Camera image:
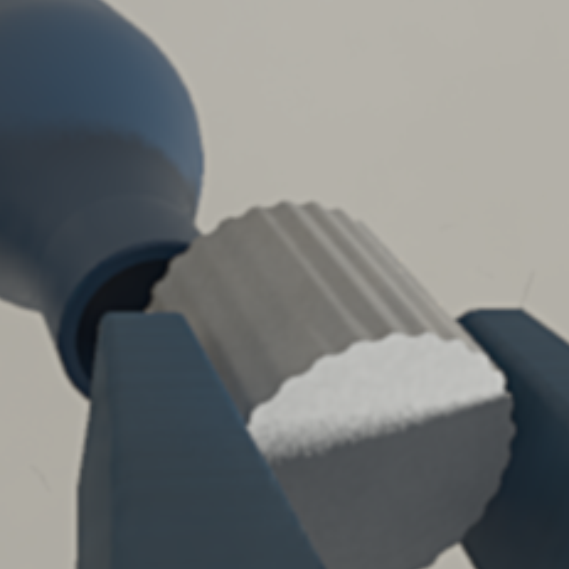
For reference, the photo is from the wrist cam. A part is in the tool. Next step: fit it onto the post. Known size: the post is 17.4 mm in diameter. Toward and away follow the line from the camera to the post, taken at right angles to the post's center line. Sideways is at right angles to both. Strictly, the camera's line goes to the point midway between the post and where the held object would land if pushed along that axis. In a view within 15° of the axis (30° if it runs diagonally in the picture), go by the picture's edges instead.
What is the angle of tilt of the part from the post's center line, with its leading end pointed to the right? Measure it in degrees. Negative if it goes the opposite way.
2
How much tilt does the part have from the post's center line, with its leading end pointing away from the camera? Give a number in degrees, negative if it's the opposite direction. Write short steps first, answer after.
Leading end at (272, 330)
20 mm back along its center line: (360, 471)
If it were straight, that would be at (367, 461)
The difference has a component of 5.0 px further from the camera
At about 10.02 px/mm, that's 5.0 / 10.02 = 0.5 mm
Its back end leans asin(0.5 / 20) = 1° that way, so its leading end points nearer to the camera
Final answer: -1
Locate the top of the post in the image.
(154, 333)
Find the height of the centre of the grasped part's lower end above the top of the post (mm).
4.2 mm
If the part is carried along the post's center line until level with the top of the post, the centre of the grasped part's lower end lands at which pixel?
(256, 308)
